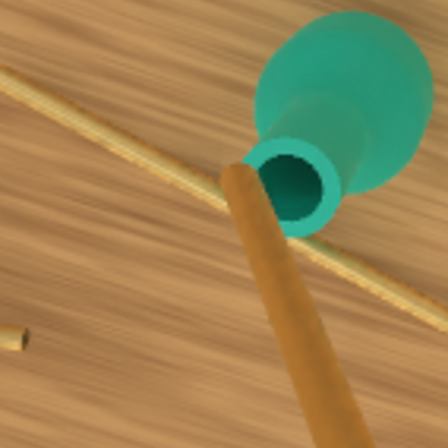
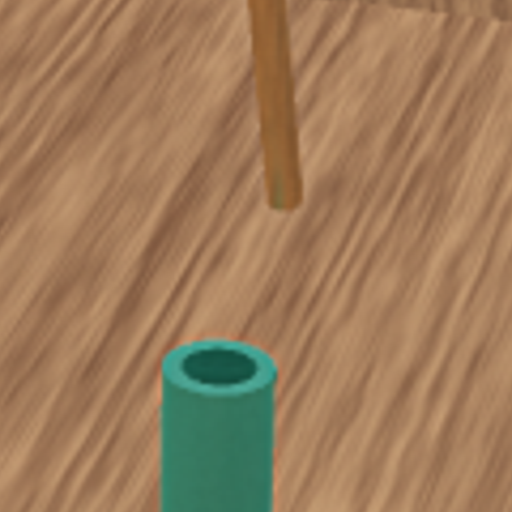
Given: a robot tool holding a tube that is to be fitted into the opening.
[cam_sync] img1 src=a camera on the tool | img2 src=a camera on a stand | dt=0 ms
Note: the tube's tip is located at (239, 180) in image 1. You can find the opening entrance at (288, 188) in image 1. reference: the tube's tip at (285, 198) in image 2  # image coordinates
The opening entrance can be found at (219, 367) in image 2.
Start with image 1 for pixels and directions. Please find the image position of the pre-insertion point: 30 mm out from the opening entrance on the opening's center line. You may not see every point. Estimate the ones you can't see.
(240, 258)
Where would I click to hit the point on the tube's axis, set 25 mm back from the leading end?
(274, 267)
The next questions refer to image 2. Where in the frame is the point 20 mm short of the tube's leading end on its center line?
(275, 89)
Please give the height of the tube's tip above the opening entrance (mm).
23.9
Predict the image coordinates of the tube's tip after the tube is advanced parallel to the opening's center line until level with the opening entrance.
(279, 362)
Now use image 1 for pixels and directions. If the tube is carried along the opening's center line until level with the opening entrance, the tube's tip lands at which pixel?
(277, 133)
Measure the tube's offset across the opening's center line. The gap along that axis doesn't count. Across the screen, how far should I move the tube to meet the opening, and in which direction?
0.9 mm to the right
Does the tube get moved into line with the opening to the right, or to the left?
right
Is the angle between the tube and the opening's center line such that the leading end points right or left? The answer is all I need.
left
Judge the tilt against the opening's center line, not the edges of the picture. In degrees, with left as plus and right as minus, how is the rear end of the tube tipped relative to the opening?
-20°
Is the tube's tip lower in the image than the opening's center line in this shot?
no
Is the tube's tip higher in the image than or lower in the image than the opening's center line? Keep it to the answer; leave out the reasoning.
higher
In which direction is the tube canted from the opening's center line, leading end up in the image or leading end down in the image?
up
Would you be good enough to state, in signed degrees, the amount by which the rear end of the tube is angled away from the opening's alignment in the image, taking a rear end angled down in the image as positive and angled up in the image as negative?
+7°
